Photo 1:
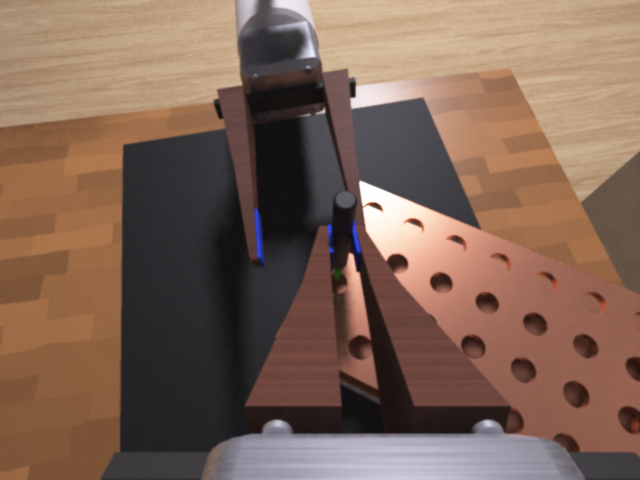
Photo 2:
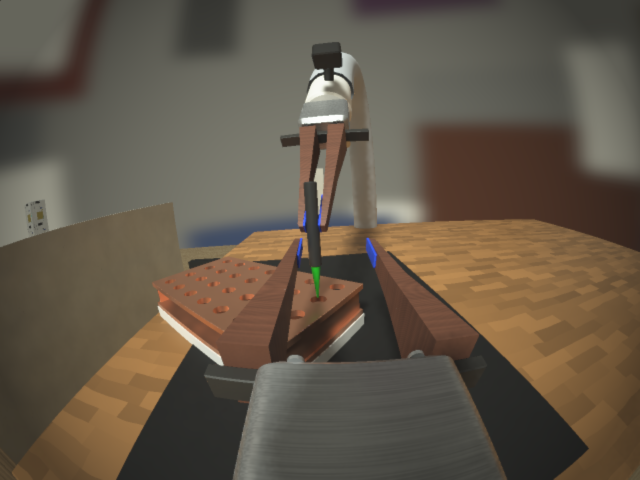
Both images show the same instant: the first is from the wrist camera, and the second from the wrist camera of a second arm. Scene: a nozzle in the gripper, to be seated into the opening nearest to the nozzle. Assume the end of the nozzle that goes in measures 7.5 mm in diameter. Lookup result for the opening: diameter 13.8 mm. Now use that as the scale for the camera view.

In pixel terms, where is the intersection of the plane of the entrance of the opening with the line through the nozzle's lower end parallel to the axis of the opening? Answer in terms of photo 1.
(336, 280)

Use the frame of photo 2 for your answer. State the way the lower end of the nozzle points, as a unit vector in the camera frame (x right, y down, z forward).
[0.06, 0.97, 0.25]

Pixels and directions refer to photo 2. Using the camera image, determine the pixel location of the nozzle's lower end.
(317, 297)

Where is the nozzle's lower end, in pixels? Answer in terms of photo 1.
(336, 279)

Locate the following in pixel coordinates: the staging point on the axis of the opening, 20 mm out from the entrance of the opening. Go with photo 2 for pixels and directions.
(316, 276)

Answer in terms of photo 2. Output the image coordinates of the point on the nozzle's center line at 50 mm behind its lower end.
(313, 235)

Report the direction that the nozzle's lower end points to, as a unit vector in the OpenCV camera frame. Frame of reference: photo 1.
[0.00, 0.44, 0.90]

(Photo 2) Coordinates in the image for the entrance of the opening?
(318, 299)

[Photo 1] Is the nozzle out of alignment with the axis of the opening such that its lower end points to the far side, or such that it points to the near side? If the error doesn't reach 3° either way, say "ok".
ok

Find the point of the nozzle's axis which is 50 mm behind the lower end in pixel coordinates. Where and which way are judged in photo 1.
(340, 243)

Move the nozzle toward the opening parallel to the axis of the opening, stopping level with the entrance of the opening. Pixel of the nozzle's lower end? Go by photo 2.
(318, 300)

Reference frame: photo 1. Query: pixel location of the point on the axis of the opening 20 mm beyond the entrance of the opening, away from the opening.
(337, 271)

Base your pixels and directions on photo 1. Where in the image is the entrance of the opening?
(336, 283)

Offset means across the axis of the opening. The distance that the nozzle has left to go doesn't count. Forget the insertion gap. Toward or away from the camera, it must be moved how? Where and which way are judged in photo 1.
Toward the camera
